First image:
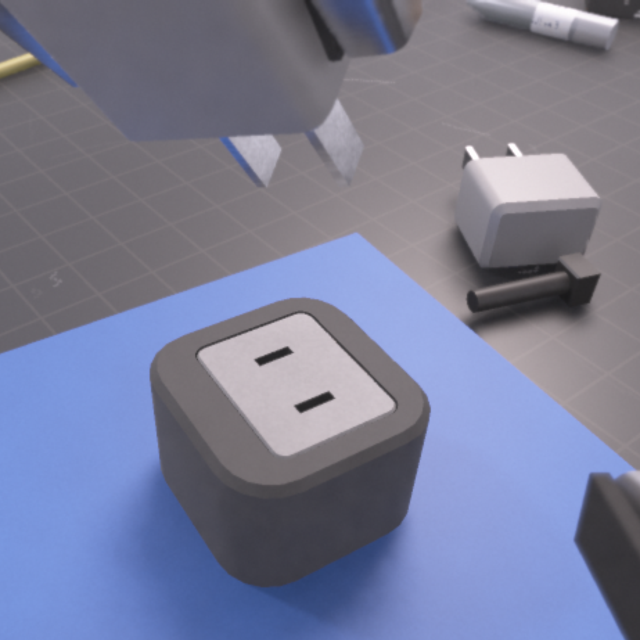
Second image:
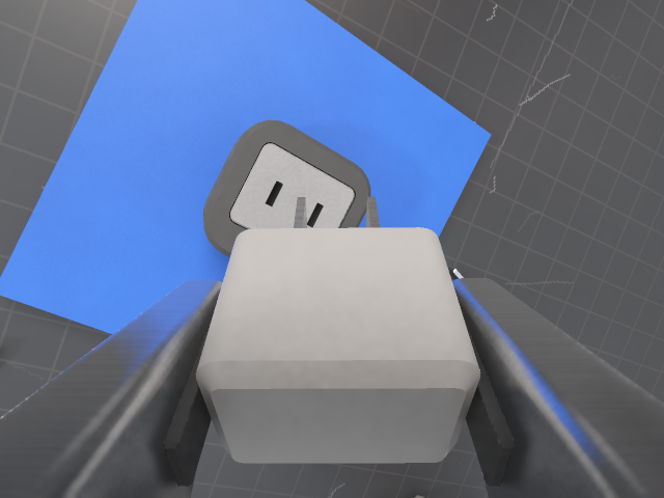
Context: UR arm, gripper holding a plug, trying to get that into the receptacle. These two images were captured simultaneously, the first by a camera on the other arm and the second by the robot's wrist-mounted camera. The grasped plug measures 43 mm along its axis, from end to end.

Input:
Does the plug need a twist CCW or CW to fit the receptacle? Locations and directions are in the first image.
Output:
It needs a 33° twist CW.
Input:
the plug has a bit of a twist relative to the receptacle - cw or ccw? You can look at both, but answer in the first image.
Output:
ccw
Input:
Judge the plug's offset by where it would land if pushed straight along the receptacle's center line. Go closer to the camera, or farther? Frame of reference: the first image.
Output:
Closer.
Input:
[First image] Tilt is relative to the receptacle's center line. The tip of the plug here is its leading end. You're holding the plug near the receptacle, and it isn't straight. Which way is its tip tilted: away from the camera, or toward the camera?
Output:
away
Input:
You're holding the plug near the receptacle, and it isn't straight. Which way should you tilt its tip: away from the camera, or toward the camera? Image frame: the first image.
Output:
toward
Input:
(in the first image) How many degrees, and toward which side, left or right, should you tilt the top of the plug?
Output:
27 degrees, right
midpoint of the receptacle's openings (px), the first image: [293, 378]
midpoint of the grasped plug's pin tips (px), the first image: [310, 169]
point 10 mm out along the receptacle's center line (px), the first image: [296, 332]
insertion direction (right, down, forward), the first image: [-0.01, 0.69, 0.72]
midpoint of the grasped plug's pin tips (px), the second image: [336, 209]
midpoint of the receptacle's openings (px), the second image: [295, 204]
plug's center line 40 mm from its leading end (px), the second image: [337, 408]
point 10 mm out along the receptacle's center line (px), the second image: [303, 207]
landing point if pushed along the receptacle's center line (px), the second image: [294, 199]
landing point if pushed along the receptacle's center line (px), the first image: [298, 373]
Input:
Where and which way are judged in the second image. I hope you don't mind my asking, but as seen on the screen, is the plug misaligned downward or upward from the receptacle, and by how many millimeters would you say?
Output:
Upward, 1.5 mm
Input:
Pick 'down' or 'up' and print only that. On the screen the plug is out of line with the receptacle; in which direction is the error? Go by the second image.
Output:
up
